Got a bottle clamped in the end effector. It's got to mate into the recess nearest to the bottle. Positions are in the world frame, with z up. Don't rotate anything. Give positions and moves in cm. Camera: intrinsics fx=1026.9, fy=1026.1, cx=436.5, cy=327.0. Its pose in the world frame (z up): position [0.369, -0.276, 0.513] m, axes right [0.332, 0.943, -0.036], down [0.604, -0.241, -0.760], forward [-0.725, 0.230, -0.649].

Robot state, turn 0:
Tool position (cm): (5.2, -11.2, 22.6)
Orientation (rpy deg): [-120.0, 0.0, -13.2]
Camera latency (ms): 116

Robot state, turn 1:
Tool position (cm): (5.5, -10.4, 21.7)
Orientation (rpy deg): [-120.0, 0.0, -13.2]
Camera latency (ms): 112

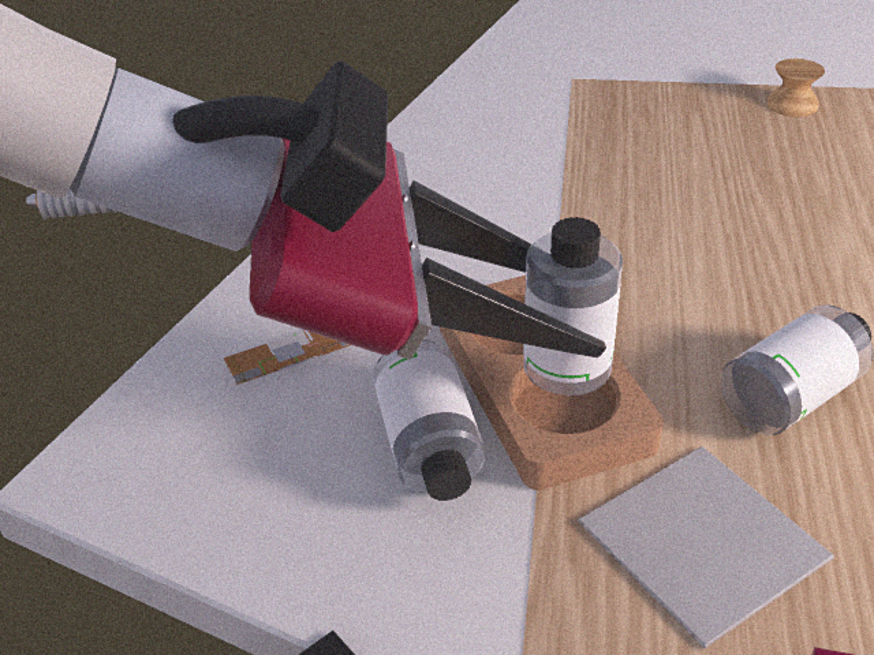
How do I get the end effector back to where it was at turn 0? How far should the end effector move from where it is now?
(-0.3, -0.8, 0.9)

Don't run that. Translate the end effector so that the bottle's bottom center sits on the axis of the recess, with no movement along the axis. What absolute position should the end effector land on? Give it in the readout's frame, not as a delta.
(5.2, -10.3, 21.7)

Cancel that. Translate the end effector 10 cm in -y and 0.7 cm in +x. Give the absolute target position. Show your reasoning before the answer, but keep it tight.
Now at (5.5, -10.4, 21.7)
Move by (0.7, -10.0, 0.0)
x: 5.5 + 0.7 = 6.2
y: -10.4 - 10.0 = -20.4
z: 21.7 + 0.0 = 21.7
So: (6.2, -20.4, 21.7)
